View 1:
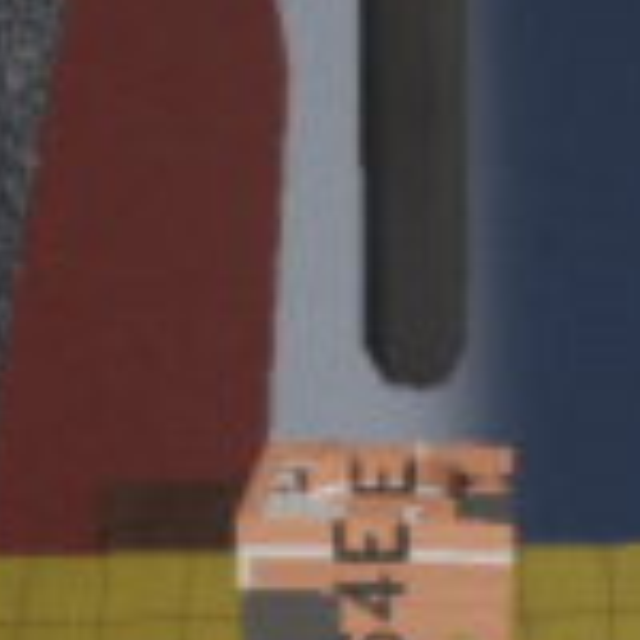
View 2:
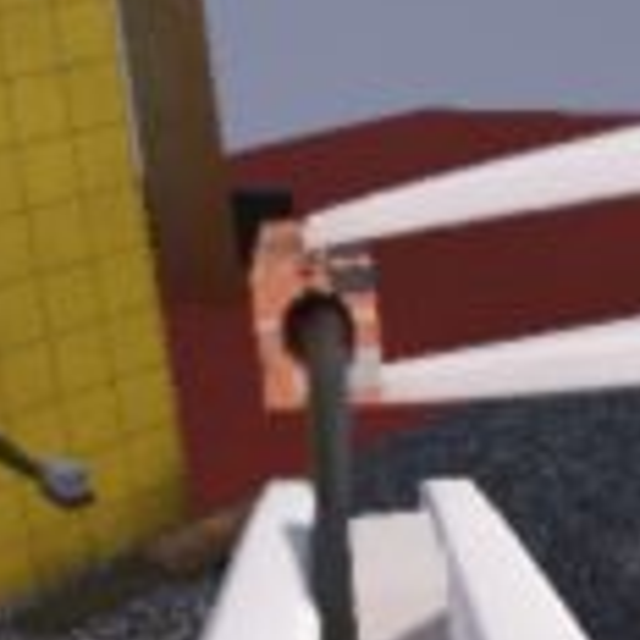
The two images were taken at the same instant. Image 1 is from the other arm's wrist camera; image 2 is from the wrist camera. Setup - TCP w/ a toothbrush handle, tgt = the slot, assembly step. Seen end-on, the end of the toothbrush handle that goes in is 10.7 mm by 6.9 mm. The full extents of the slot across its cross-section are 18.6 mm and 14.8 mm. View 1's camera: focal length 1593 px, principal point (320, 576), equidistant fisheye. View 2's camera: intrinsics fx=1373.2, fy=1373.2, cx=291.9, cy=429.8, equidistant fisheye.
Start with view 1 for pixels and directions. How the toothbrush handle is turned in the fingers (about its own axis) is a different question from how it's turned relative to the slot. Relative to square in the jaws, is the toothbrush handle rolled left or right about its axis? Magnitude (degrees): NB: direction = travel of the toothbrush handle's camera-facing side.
Right, 5 degrees

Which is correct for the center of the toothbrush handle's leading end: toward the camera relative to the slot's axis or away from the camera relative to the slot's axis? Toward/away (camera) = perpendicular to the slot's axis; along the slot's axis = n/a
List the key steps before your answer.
View 1: leading end at (415, 383), slot at (382, 479)
View 2: leading end at (326, 332), slot at (318, 337)
Let g be the gap along the axis, d the offset away from view 1's camera, and s the offset to the right in view 1
s ≈ 3.4 mm
In view 1 it looks 9.8 mm out along the axis: 0.94 g + 0.34 d = 9.8
In view 2 it looks 1.5 mm across the axis (right is positive): -0.99 d - 0.13 s = 1.5
Solving: g = 11.1 mm, d = -2.0 mm
So: Toward

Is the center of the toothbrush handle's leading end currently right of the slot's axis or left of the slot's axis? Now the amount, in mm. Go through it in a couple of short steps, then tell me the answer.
Leading end at (415, 383), slot at (382, 479)
Gap along the axis ≈ 11.2 mm
Pushed straight in, it lands at (414, 486)
Its miss has a component of 32.3 px right
Scale that way ≈ 9.56 px/mm
Offset = 32.3 / 9.56 = 3.4 mm
So: Right, 3.4 mm
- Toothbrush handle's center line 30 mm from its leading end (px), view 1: (414, 88)
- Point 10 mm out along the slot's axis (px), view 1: (382, 388)
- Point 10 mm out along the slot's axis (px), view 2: (318, 349)
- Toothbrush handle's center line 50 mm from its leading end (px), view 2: (329, 408)
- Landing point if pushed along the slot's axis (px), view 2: (325, 319)

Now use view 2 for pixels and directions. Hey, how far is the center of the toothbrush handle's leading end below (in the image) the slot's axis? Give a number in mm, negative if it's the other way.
-3.6
